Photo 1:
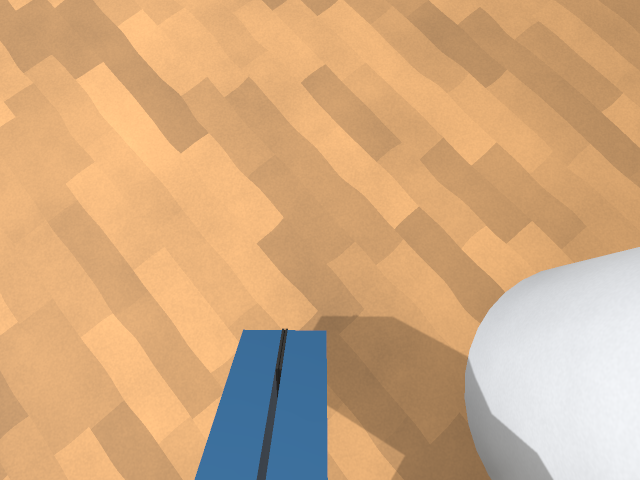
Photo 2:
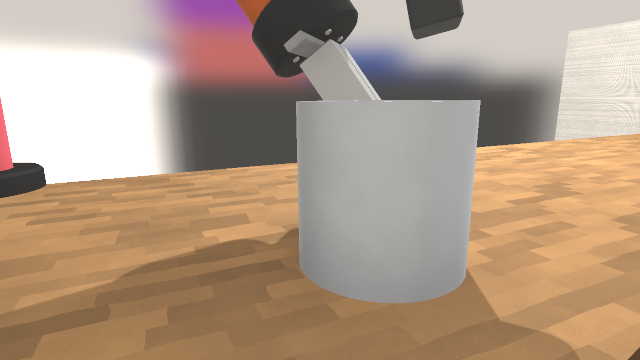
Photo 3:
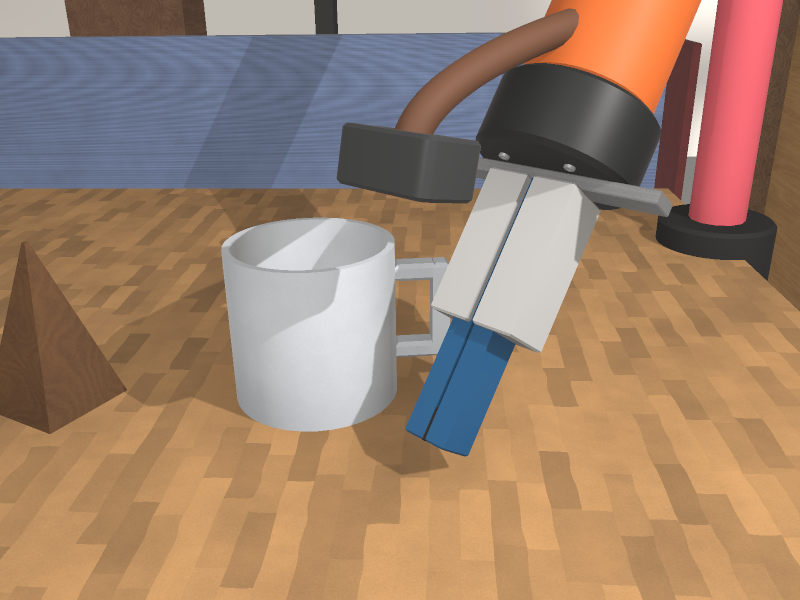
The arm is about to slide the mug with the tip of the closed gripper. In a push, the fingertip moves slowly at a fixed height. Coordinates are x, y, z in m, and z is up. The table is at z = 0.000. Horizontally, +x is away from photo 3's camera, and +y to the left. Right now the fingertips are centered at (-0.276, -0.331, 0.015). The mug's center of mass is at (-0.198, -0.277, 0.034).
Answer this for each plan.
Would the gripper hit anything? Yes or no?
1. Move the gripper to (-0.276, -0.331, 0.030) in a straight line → No
